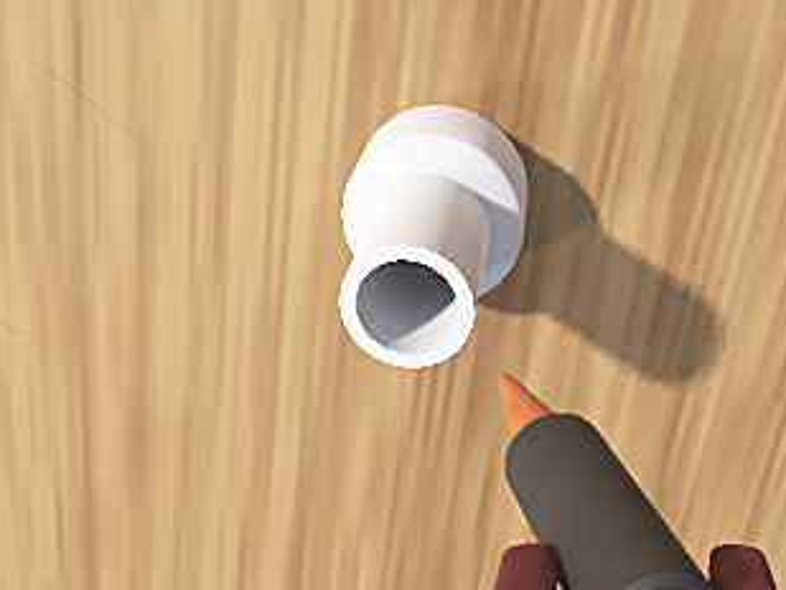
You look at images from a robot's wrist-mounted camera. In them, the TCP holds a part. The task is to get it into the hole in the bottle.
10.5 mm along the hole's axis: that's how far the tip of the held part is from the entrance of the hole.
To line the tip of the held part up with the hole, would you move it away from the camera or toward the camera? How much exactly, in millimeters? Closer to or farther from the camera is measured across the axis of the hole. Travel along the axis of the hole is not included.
Toward, 3.5 mm
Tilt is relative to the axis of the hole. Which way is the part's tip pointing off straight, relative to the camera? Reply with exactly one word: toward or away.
away
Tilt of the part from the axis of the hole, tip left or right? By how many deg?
Left, 13 deg
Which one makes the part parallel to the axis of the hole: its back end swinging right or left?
Left
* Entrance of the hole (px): [407, 308]
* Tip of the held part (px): [504, 378]
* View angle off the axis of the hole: 26 deg
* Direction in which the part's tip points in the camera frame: [-0.28, -0.39, 0.88]
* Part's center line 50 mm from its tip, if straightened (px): [480, 555]
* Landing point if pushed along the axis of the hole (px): [508, 350]
